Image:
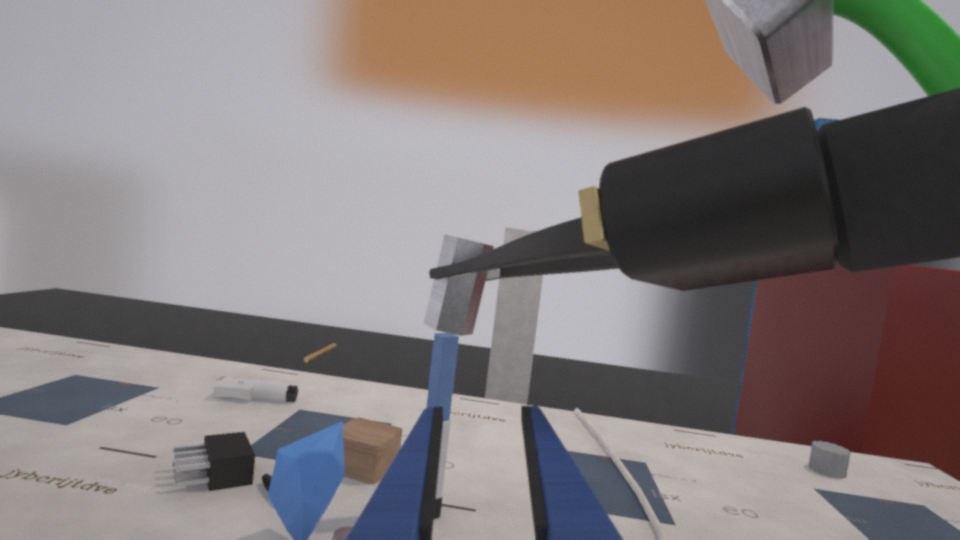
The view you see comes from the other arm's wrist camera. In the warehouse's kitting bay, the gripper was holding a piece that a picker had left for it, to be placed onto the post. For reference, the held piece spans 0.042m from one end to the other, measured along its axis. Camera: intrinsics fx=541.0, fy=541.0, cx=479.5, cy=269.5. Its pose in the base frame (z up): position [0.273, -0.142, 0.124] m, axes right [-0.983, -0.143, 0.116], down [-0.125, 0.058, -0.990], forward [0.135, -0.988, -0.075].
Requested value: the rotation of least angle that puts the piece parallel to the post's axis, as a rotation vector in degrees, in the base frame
[-2, 7, 0]
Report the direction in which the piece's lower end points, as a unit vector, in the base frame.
[0.11, 0.04, -0.99]
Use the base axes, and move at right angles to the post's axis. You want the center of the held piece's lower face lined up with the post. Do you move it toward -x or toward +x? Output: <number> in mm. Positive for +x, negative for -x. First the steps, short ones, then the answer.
Move to the right ≈ -0.4 mm, along [-0.98, -0.18, 0.00]
Move away from the viewer ≈ 24.7 mm, along [0.18, -0.98, 0.00]
x: -0.4 × -0.98 + 24.7 × 0.18 = 4.8 mm
Final answer: 4.8
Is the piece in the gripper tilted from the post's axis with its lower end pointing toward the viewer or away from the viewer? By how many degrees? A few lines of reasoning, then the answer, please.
If it were straight, the piece would be seen about 79° from end-on
It's seen about 80° from end-on
Its rear end leans 80 - 79 = 1° away from the viewer, so its lower end points toward the viewer
Final answer: toward, 1°
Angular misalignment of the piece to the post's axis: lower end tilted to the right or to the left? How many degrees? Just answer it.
left, 7°
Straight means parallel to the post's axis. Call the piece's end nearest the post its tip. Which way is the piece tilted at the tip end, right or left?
Left
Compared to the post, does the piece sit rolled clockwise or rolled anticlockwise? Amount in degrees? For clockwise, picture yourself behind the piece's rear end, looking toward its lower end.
clockwise, 1°
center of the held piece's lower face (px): (448, 329)
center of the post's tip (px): (446, 335)
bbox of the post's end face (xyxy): [433, 332, 459, 337]
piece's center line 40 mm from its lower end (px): (468, 245)
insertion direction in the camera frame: [-0.12, 0.99, 0.08]
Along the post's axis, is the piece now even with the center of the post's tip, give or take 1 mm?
no
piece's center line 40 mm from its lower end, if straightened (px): (457, 243)
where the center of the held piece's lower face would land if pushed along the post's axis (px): (446, 345)
